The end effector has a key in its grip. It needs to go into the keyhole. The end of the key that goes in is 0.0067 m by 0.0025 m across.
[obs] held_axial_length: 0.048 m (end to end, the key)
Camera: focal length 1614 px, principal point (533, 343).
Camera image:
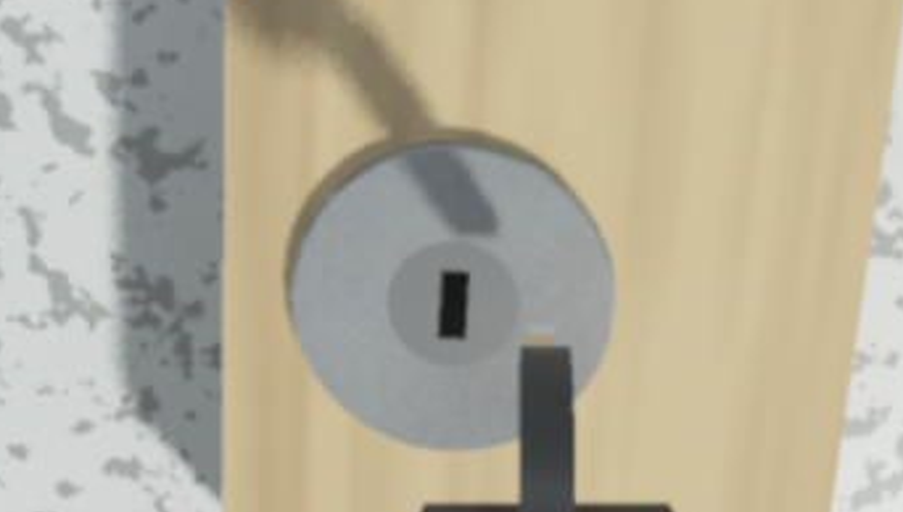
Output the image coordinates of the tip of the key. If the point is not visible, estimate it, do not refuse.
(541, 334)
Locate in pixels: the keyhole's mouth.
(453, 305)
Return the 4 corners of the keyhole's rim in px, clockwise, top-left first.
(441, 269), (470, 271), (466, 340), (437, 338)
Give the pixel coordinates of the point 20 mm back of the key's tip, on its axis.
(543, 420)
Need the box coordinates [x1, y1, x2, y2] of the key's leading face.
[527, 324, 555, 345]
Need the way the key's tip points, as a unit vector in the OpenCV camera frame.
[0.00, -0.34, 0.94]
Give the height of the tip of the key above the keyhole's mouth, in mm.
10
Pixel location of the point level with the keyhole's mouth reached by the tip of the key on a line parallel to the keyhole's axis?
(540, 300)
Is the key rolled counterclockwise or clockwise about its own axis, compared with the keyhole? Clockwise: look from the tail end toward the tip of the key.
Counterclockwise
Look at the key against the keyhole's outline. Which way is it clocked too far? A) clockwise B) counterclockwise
B
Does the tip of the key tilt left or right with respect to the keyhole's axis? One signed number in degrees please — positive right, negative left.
0
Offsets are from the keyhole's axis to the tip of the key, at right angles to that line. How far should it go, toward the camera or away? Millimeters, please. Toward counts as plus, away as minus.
-1 mm
